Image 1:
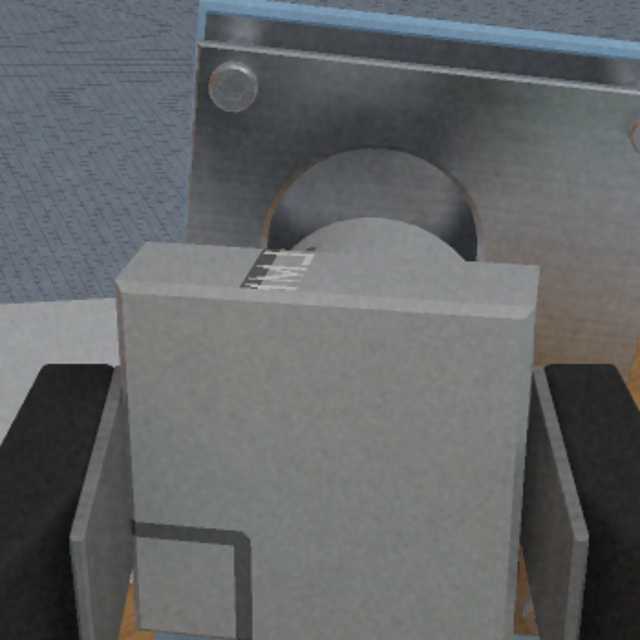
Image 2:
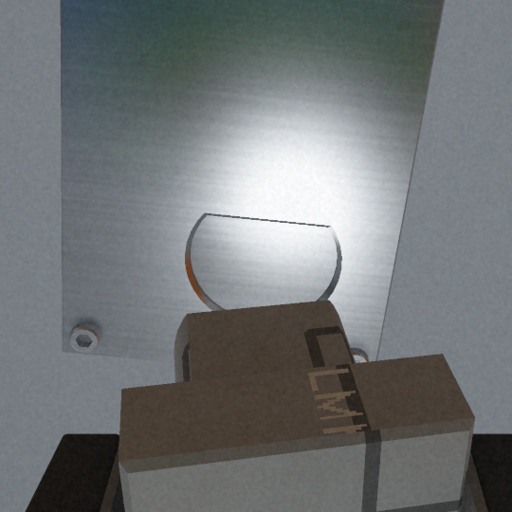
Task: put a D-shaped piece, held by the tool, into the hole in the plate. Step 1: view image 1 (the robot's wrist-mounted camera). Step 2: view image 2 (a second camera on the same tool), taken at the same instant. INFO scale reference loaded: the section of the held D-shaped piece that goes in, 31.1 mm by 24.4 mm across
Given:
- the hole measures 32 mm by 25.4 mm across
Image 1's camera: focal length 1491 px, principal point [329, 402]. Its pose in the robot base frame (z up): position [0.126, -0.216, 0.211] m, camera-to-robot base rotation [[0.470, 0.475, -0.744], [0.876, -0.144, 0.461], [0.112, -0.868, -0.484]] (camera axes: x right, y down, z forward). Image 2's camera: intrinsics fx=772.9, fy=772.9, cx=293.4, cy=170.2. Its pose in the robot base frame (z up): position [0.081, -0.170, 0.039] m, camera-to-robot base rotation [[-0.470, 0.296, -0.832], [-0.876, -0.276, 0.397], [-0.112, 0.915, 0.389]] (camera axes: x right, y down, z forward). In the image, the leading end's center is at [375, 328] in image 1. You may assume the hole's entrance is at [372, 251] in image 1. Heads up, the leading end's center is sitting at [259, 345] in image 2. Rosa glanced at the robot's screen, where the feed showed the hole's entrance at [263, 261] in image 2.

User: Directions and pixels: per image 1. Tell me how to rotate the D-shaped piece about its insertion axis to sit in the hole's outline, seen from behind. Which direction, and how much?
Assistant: Clockwise, 6.4 degrees

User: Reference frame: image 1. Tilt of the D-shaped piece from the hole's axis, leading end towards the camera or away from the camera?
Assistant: away

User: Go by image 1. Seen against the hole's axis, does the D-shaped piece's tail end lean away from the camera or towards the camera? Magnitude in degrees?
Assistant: 4.5 degrees towards

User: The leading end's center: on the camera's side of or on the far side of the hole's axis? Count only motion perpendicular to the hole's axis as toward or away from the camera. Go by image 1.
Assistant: camera's side

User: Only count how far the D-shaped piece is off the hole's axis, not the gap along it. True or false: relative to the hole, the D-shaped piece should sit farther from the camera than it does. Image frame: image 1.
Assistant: True

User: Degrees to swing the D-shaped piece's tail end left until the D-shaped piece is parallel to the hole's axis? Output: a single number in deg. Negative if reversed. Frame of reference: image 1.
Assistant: -9.2
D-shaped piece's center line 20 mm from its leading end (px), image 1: [353, 389]
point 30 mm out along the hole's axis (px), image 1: [378, 340]
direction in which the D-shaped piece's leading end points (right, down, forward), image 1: [0.16, -0.42, 0.89]
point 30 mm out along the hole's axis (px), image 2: [257, 344]
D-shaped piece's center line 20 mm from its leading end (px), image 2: [275, 426]
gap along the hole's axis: 28.6 mm
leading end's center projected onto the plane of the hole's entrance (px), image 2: [265, 266]
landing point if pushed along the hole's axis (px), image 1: [370, 244]

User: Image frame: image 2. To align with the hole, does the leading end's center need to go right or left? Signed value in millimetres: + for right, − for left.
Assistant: -0.4

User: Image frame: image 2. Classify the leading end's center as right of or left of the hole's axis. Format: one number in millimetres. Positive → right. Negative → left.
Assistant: 0.4

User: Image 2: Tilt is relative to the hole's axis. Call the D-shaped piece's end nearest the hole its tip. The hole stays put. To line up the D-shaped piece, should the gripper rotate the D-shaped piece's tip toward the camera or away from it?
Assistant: Rotate the tip 3.1° away from the camera.

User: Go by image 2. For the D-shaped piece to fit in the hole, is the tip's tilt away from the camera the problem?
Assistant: No

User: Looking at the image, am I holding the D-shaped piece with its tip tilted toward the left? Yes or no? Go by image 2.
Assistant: Yes

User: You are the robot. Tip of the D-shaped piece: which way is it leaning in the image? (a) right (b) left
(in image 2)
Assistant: b
